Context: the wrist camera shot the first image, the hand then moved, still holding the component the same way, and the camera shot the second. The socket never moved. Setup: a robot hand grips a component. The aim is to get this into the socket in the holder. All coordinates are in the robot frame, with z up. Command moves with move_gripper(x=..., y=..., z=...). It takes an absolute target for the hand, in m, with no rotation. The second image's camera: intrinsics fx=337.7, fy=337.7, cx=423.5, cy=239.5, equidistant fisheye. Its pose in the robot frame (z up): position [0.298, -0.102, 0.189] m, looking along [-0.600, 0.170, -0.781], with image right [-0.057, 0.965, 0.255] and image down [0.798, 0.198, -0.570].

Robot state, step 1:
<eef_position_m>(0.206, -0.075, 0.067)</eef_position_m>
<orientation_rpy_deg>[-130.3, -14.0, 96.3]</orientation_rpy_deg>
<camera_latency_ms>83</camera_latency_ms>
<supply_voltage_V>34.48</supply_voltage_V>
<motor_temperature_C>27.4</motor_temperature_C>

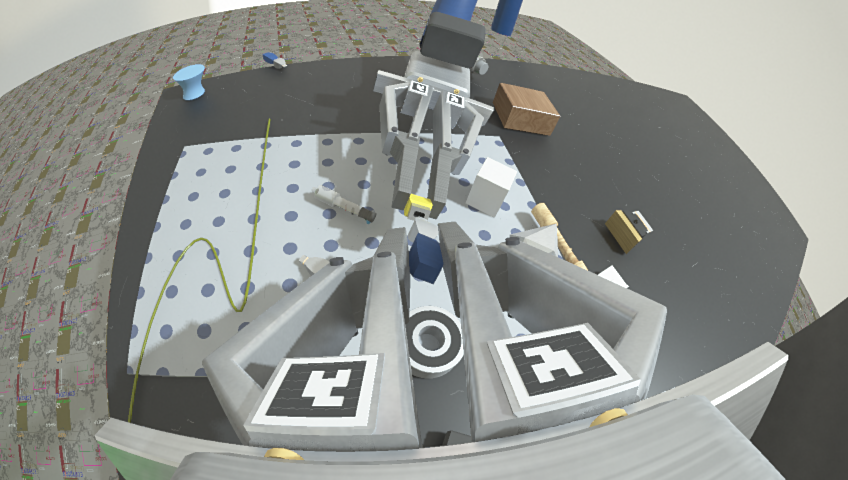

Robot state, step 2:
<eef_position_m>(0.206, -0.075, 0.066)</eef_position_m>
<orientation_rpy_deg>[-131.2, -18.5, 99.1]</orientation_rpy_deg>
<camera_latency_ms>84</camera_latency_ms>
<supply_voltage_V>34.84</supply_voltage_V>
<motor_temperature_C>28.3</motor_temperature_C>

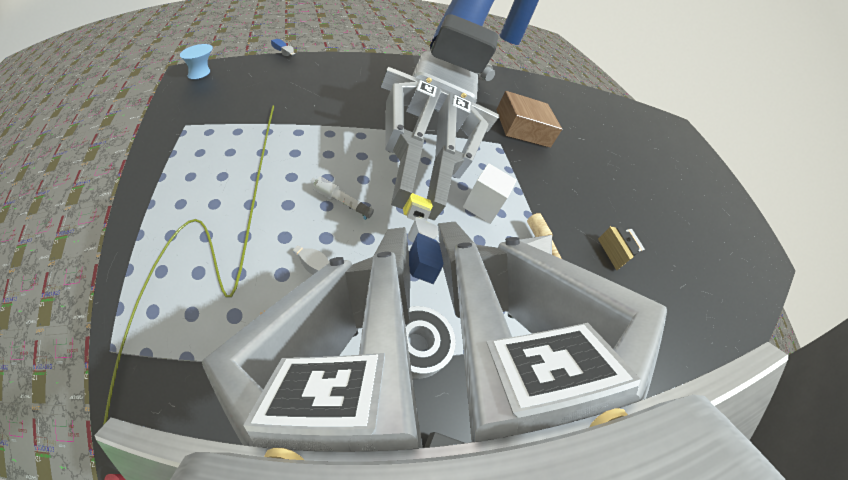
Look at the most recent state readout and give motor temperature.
28.3 C

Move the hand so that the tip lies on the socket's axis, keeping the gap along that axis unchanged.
move_gripper(x=0.207, y=-0.075, z=0.064)

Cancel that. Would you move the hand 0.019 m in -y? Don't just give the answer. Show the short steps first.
Now at (0.206, -0.075, 0.066)
Move by (0.000, -0.019, 0.000)
x: 0.206 + 0.000 = 0.206
y: -0.075 - 0.019 = -0.094
z: 0.066 + 0.000 = 0.066
Answer: move_gripper(x=0.206, y=-0.094, z=0.066)
